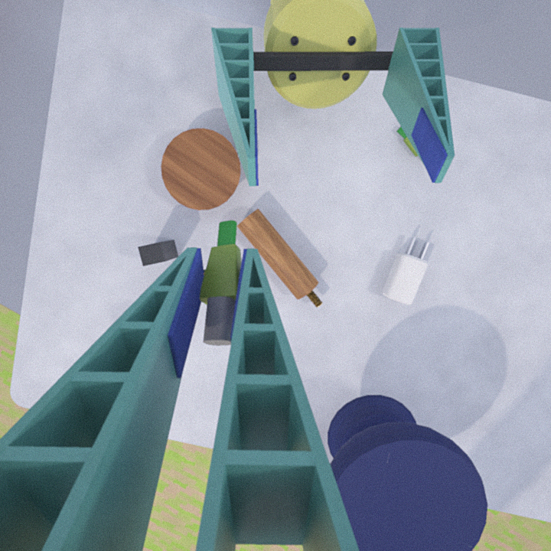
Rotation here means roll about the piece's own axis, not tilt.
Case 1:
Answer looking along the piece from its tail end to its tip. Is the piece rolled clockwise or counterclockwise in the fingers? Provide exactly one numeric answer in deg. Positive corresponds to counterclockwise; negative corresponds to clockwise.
18
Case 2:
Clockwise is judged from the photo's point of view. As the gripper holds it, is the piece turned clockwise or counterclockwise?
Counterclockwise
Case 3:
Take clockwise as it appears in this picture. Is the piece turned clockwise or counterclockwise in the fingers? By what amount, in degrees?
18° counterclockwise
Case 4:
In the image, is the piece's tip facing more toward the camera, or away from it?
Away
